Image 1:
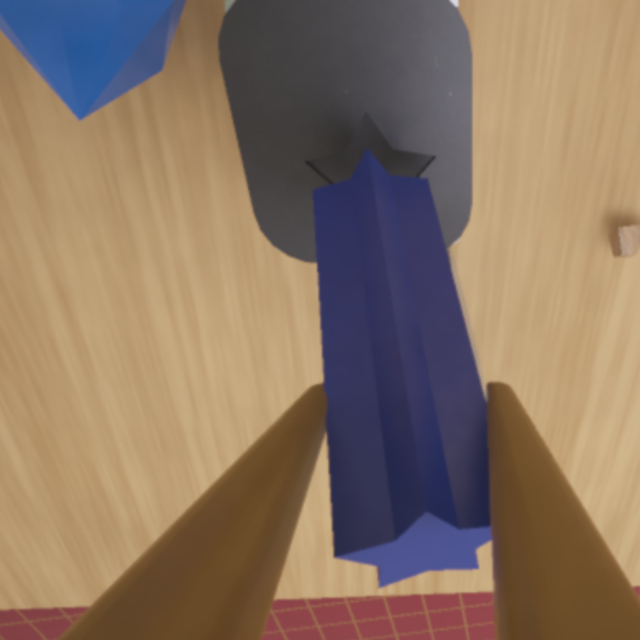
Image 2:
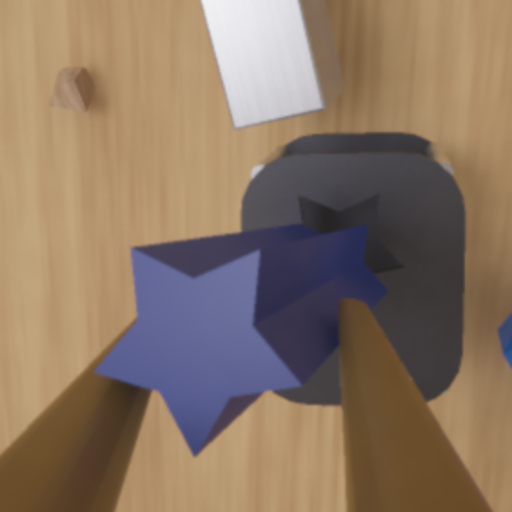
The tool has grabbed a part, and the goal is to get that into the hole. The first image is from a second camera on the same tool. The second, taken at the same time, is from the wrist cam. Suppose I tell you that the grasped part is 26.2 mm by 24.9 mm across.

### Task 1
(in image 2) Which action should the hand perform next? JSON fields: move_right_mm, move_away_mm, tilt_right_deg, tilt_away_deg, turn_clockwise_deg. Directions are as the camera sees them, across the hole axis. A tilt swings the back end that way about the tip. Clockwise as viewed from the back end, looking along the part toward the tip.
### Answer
{"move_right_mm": 0.2, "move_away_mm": -1.5, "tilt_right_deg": 9, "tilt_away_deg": 11, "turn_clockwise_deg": 0}
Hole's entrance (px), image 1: [372, 179]
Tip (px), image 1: [372, 198]
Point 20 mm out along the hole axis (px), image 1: [369, 214]
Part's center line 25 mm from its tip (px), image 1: [384, 273]
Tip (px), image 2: [332, 271]
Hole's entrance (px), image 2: [339, 247]
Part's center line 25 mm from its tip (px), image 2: [308, 283]
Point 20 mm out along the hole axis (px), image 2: [333, 273]
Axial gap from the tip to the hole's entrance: 14.7 mm
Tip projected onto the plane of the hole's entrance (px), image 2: [337, 252]
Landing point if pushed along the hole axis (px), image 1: [374, 173]
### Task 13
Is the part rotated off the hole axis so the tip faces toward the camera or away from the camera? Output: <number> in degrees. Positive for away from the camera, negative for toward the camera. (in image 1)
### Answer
-12
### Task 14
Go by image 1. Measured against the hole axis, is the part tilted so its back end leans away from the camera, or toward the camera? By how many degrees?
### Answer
12° away
